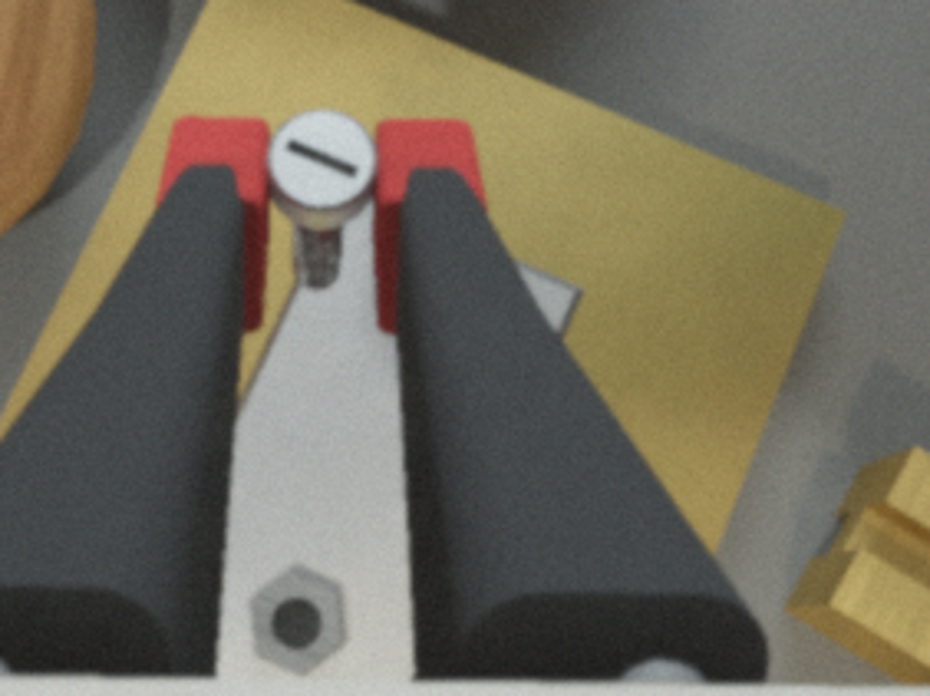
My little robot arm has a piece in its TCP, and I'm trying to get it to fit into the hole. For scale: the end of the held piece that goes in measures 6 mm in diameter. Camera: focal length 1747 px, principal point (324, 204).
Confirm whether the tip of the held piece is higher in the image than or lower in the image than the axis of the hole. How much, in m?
higher, 0.040 m
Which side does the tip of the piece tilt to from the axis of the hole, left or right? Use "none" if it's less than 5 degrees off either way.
none
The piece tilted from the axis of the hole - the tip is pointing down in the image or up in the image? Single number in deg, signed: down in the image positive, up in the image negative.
6.5
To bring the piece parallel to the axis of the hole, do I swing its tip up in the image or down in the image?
up
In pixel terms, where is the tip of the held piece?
(316, 268)
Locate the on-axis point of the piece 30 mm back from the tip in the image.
(321, 174)
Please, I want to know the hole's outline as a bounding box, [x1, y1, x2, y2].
[271, 596, 322, 649]
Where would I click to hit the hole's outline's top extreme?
(296, 596)
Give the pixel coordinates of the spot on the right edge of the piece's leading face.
(340, 268)
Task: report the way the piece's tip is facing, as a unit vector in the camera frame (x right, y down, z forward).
[-0.02, 0.36, 0.93]
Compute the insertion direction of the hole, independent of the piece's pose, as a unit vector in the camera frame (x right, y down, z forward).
[0.00, 0.25, 0.97]
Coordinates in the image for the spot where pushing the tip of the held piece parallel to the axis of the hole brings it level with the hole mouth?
(316, 334)
